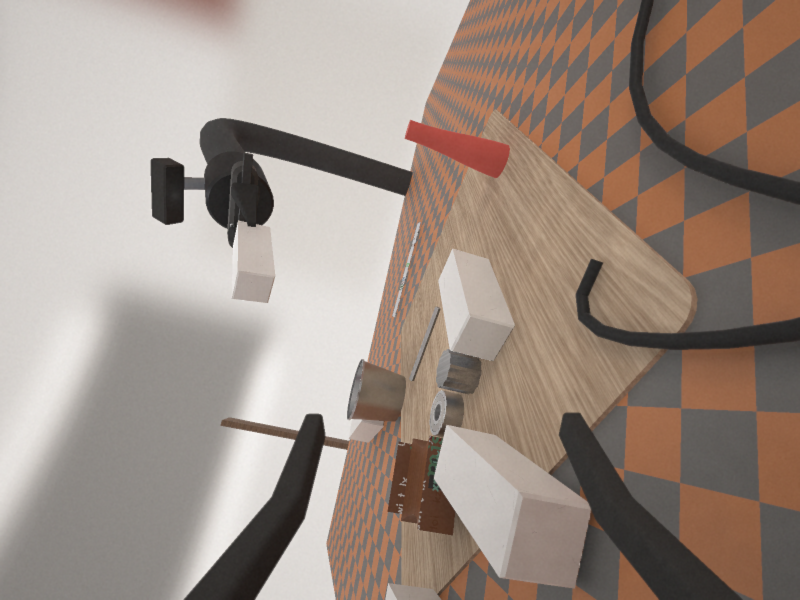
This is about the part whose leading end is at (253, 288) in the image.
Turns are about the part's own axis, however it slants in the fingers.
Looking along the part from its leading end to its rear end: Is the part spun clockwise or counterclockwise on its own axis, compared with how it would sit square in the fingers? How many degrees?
clockwise, 5.2°
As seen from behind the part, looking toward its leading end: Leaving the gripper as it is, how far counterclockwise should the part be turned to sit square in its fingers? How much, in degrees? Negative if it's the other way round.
-5.2
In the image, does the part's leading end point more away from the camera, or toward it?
toward
